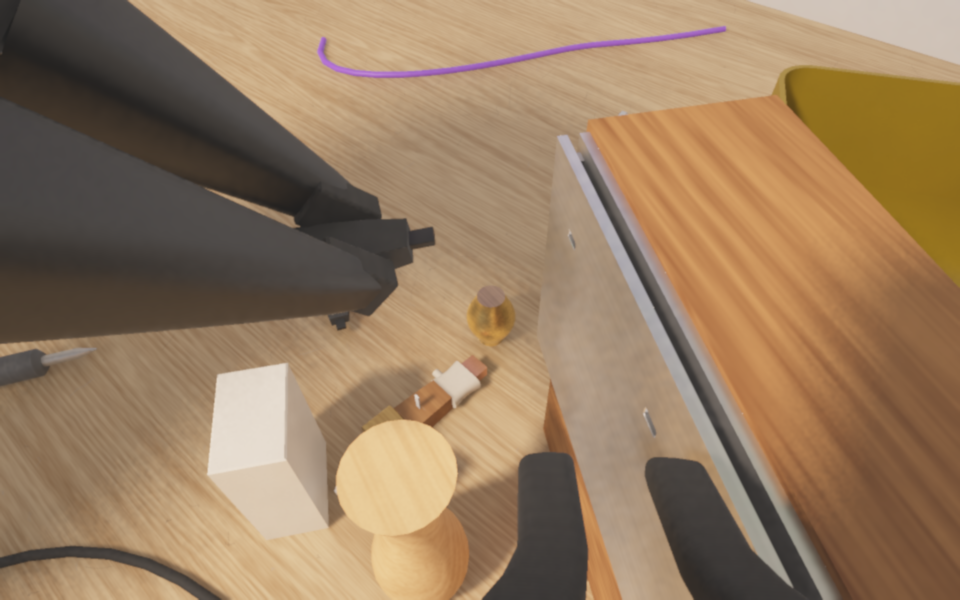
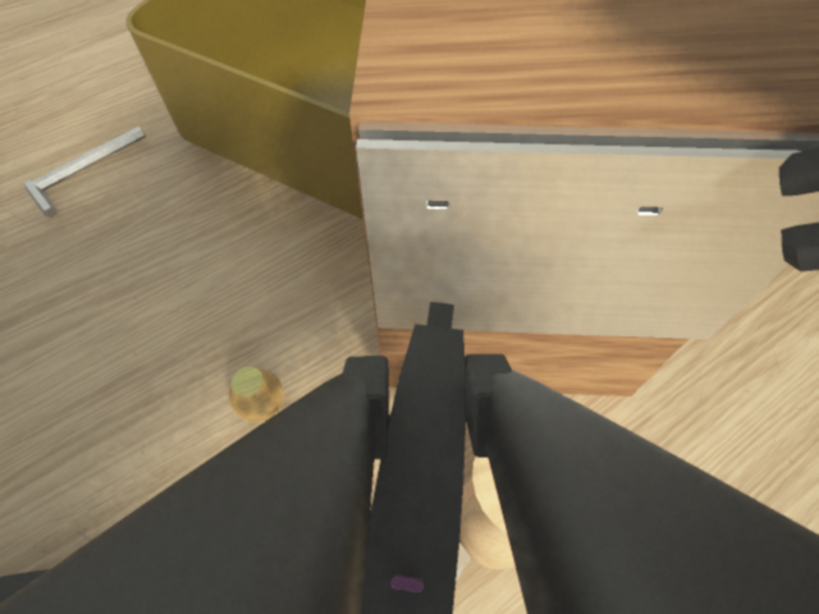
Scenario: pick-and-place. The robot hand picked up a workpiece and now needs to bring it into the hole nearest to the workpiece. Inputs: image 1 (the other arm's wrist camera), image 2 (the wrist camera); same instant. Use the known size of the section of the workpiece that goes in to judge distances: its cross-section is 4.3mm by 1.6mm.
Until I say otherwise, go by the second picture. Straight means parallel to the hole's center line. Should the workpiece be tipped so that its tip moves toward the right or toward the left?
Its tip should move toward the left.
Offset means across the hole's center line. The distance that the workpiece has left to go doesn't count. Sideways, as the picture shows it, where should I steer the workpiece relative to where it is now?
Further left
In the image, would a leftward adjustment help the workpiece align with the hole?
Yes
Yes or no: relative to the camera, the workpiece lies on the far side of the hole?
No
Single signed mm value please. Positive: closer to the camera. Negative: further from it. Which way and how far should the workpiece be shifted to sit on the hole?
-8.1
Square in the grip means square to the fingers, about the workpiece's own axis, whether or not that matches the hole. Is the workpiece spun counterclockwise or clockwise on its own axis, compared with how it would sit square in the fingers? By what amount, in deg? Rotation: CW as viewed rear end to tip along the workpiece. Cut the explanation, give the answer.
Counterclockwise, 1°
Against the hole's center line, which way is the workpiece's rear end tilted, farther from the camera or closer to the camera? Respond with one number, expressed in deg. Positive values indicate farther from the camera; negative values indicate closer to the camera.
8
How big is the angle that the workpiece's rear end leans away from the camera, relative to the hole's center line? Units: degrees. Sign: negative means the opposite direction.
8
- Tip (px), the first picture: (434, 235)
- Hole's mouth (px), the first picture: (571, 239)
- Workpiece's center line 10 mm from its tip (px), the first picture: (385, 245)
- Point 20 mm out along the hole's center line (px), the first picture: (481, 253)
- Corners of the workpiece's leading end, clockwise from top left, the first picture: (432, 225), (434, 231), (435, 246), (434, 240)
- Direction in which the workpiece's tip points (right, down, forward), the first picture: [0.98, -0.18, -0.06]
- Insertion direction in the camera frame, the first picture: [0.98, -0.16, 0.12]
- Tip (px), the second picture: (441, 304)
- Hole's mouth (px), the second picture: (438, 204)
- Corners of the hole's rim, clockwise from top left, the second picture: (426, 200), (449, 201), (448, 208), (426, 207)
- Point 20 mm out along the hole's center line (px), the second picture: (436, 282)
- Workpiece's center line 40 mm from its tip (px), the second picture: (410, 557)
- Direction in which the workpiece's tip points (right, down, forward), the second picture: [0.14, -0.92, 0.37]
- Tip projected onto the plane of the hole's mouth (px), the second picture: (443, 177)
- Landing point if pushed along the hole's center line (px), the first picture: (577, 214)
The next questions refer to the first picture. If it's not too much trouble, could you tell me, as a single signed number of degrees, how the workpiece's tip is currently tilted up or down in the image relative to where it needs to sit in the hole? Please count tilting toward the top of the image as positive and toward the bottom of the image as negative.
+2°
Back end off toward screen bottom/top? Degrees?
Toward screen bottom, 2°
